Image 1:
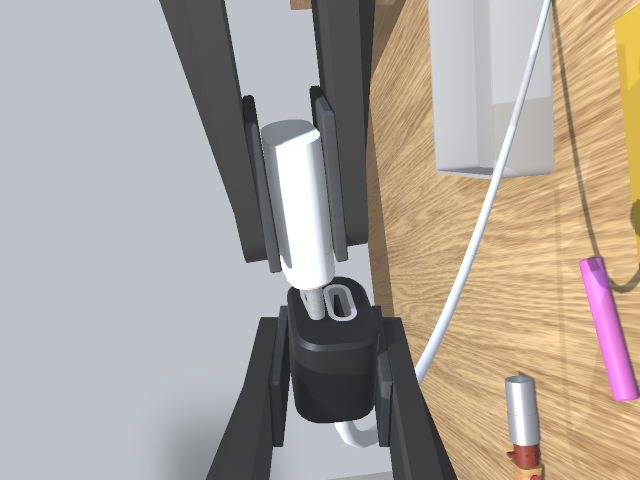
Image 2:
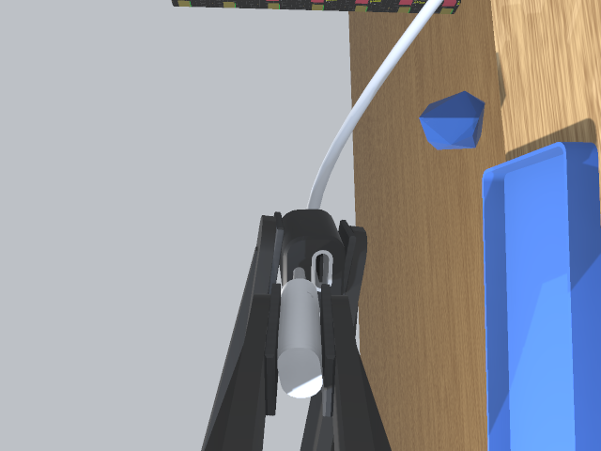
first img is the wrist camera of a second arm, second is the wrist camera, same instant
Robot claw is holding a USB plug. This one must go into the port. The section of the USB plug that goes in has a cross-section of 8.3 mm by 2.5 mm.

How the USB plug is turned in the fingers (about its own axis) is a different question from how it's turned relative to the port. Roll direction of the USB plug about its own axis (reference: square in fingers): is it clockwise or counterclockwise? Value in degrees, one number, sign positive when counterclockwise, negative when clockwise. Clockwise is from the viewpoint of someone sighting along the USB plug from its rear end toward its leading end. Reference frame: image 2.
8
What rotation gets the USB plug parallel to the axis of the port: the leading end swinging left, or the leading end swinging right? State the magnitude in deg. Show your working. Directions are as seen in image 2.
Leading end at (300, 283)
20 mm back along its center line: (300, 338)
If it were straight, that would be at (311, 336)
The difference has a component of 10.9 px left
At about 5.36 px/mm, that's 10.9 / 5.36 = 2.0 mm
Its rear end leans asin(2.0 / 20) = 6° that way, so its leading end points right
Answer: 6 degrees left
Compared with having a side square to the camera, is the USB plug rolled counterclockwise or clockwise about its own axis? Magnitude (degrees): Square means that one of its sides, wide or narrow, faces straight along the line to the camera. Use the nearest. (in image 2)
8 degrees counterclockwise
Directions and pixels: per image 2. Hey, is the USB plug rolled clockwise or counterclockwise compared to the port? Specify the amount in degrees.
8 degrees counterclockwise
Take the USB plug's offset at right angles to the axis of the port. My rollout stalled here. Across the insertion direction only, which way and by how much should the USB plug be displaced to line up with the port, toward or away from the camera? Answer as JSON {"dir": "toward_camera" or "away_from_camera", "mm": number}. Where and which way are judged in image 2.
{"dir": "toward_camera", "mm": 1.0}
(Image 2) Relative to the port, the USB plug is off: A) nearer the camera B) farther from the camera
B
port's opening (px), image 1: (339, 301)
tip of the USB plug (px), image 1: (312, 305)
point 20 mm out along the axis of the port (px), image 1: (341, 193)
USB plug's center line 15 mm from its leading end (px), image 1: (302, 226)
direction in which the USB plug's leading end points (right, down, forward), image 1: [0.10, 0.85, 0.51]
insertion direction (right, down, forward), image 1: [0.00, 0.87, 0.49]
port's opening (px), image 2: (321, 271)
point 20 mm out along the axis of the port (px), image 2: (336, 322)
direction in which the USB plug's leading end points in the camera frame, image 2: [0.00, -0.42, 0.91]
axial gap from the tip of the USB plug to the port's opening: 1.2 mm
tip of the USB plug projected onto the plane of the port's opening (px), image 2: (300, 280)
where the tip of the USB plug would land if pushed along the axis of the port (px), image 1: (312, 311)
